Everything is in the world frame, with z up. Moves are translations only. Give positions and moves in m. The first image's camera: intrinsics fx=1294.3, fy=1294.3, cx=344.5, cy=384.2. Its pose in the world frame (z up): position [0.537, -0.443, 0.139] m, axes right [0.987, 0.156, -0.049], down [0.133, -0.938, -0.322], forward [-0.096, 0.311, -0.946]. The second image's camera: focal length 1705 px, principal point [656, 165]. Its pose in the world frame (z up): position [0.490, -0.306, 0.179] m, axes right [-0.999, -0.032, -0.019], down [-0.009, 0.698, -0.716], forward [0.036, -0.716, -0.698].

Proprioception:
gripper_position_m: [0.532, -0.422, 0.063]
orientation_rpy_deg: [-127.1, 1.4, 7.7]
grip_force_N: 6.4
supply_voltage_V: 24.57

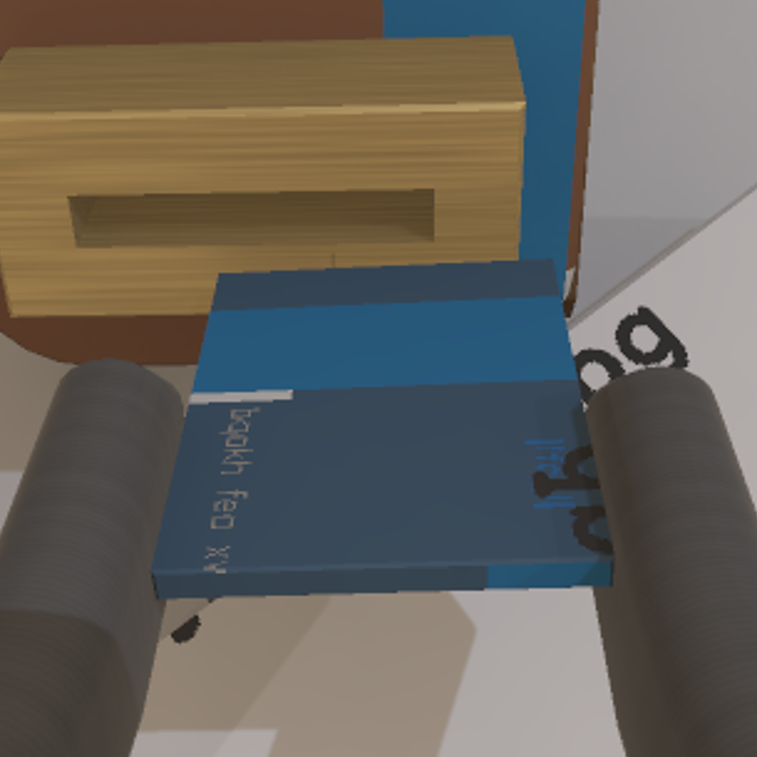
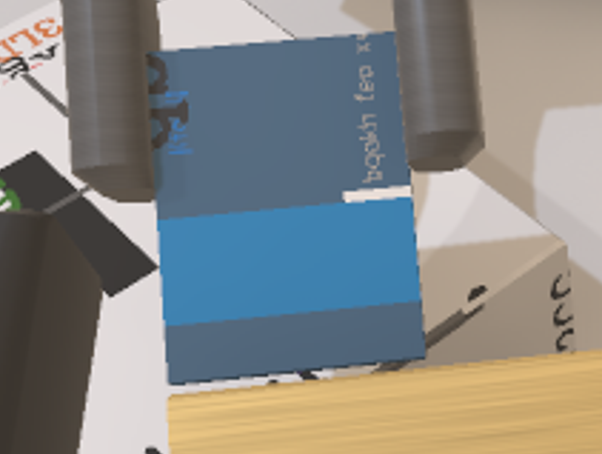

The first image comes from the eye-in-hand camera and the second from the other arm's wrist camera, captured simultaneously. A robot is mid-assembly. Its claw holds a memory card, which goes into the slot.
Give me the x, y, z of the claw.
[0.532, -0.422, 0.063]
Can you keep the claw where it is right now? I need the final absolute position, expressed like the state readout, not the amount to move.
[0.532, -0.422, 0.063]
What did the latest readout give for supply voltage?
24.57 V
